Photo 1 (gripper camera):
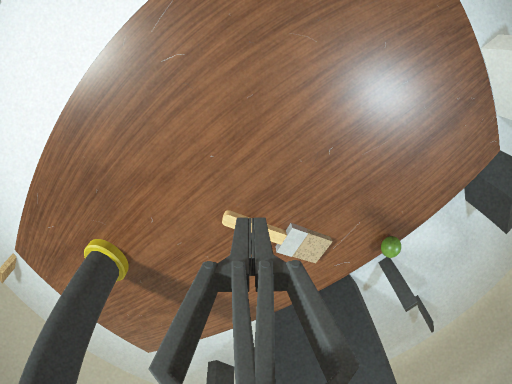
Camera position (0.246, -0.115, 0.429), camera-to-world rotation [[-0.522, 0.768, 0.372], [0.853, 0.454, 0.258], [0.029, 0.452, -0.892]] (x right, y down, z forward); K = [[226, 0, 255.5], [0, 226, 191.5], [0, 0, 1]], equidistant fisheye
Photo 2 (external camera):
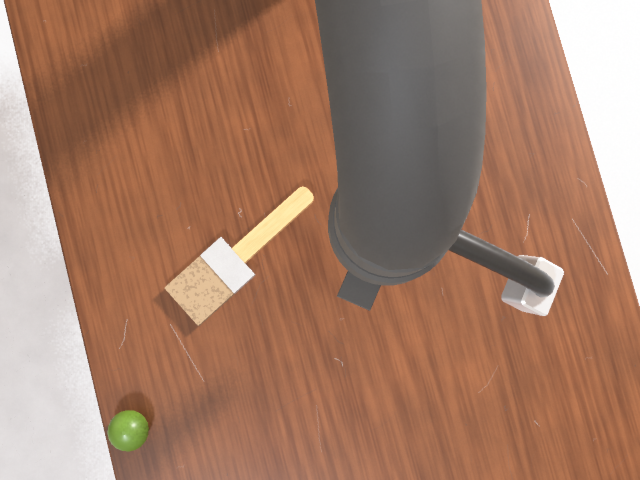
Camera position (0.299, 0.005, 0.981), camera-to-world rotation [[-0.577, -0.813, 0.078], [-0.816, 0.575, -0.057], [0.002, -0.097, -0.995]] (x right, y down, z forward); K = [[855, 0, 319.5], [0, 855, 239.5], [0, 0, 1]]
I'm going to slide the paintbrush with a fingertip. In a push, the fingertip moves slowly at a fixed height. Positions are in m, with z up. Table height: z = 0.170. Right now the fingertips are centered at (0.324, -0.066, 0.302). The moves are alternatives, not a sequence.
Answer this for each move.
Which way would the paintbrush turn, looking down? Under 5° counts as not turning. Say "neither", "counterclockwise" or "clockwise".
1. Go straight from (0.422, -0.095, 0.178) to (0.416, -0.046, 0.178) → neither
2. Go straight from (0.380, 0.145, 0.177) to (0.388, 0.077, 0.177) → neither
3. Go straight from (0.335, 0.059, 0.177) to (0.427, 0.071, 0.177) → clockwise
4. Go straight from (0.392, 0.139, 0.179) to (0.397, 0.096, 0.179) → neither
